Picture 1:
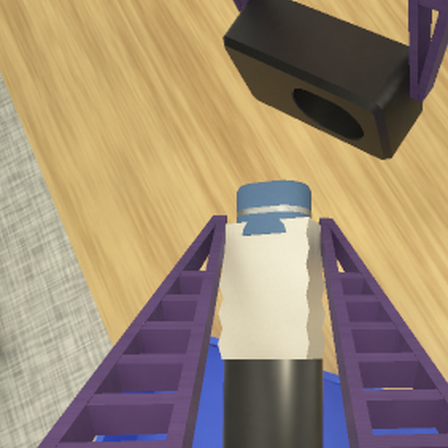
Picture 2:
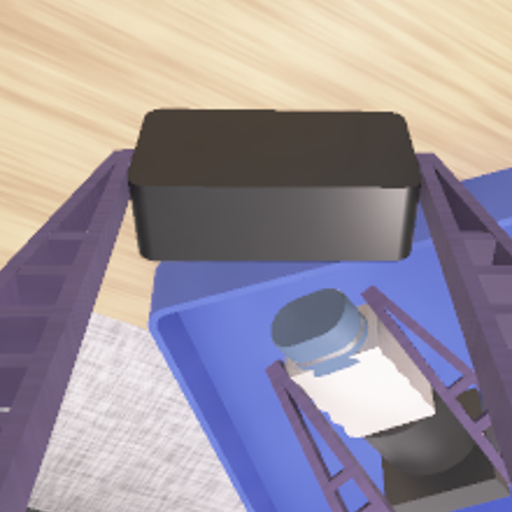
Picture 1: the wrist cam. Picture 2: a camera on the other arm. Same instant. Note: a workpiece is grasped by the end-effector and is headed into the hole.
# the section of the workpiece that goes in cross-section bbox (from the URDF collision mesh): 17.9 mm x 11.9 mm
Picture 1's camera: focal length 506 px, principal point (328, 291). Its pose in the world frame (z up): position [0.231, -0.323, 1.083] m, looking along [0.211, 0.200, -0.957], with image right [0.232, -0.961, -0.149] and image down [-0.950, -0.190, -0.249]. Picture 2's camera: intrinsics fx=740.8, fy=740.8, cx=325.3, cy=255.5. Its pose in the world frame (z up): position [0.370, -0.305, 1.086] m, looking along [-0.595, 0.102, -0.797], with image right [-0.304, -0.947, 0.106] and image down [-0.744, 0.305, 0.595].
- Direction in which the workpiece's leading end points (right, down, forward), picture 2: [-0.49, -0.57, -0.66]
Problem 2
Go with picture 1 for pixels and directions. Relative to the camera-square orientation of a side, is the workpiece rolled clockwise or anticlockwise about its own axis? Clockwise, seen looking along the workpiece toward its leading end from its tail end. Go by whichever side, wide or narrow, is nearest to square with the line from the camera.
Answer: Anticlockwise
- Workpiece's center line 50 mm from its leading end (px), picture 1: (272, 404)
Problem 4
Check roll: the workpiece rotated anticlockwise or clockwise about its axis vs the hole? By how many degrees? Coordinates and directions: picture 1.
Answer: Anticlockwise, 3°
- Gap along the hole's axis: 22.5 mm
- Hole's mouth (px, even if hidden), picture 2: (311, 222)
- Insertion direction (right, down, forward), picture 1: [0.54, -0.84, 0.09]
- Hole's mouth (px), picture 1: (327, 115)
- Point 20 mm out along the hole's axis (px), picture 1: (281, 183)
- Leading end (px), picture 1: (274, 189)
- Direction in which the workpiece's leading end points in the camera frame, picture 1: [-0.01, -0.99, 0.12]
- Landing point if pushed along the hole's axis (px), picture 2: (310, 225)
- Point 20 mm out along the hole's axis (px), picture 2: (308, 304)
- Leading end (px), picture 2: (307, 317)
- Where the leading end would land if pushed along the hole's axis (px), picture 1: (325, 112)
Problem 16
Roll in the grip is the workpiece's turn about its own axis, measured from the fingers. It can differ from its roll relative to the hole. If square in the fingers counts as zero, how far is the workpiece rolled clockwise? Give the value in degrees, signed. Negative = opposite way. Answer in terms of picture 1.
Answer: -23
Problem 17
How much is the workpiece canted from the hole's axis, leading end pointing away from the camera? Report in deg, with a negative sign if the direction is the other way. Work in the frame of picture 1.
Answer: 10
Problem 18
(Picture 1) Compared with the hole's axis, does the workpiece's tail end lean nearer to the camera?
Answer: Yes
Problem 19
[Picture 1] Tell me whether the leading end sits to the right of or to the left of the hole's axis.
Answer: Left
